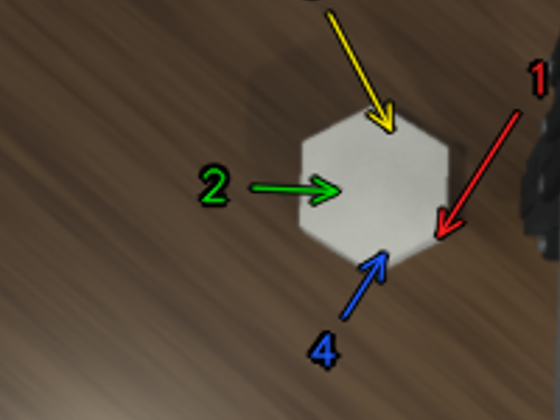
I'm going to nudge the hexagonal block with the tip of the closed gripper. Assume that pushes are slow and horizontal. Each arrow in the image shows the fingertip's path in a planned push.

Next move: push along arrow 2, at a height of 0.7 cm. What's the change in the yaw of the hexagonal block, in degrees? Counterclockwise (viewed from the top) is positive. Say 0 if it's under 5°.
0
